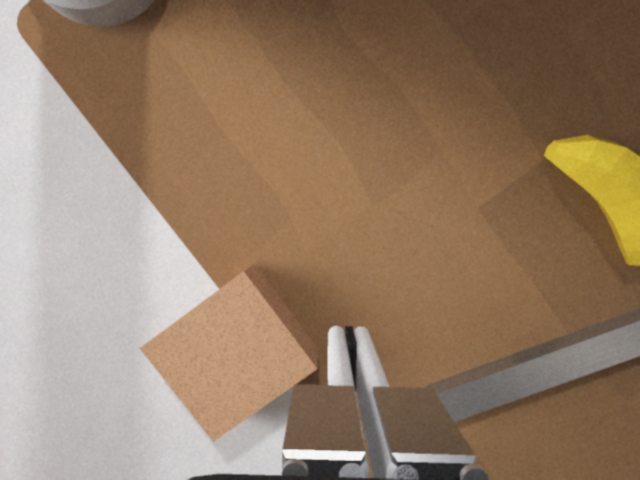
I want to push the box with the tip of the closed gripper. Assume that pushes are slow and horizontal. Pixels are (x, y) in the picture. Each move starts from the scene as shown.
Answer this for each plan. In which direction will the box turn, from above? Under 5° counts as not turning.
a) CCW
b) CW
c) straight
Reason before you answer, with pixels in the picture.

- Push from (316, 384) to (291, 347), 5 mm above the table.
Center of mass: (235, 348)
Looking along the push, its line passes 26 mm right of the center of mass.
Pushing on the right turns it counterclockwise.
Answer: a

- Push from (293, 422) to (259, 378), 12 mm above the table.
Center of mass: (235, 348)
The line of the push goes through the center of mass.
That leaves almost no lever to turn it.
Answer: c

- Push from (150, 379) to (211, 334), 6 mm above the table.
Center of mass: (235, 348)
Looking along the push, its line passes 14 mm left of the center of mass.
Pushing on the left turns it clockwise.
Answer: b

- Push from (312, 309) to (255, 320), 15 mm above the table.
Center of mass: (235, 348)
Looking along the push, its line passes 14 mm right of the center of mass.
Pushing on the right turns it counterclockwise.
Answer: a

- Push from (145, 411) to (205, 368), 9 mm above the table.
Center of mass: (235, 348)
The line of the push goes through the center of mass.
That leaves almost no lever to turn it.
Answer: c
